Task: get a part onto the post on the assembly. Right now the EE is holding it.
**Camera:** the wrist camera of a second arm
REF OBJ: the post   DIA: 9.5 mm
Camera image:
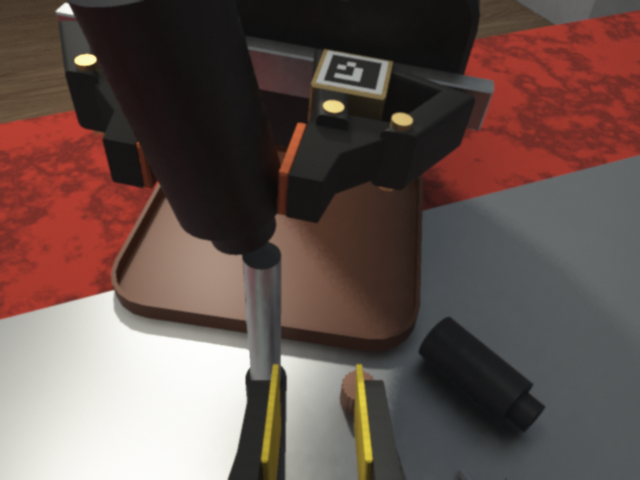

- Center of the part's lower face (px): (243, 230)
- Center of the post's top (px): (261, 255)
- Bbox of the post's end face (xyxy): [242, 241, 281, 269]
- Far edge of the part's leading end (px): (242, 207)
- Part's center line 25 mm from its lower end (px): (211, 146)
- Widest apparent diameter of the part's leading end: 68 px
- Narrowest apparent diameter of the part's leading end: 46 px
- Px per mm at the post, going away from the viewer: 3.0
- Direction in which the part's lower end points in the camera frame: [0.17, 0.67, 0.72]
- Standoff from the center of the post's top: 6.3 mm
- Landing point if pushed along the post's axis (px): (245, 249)
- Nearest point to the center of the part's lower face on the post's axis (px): (261, 236)
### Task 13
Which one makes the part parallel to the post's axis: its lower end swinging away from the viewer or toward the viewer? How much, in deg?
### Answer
0.6° toward
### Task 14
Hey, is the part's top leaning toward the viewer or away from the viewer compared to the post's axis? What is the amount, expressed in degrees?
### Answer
0.6° toward
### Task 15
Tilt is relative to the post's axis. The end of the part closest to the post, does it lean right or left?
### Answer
It leans right.
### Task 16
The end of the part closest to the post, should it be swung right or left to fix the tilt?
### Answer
It should be swung left.
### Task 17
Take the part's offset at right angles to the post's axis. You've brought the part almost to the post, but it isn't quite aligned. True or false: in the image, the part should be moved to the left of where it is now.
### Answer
False
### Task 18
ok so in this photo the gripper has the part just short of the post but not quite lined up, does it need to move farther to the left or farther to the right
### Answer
farther to the right
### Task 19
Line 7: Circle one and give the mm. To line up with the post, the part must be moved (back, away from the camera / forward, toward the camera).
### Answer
Forward, toward the camera, 2.3 mm
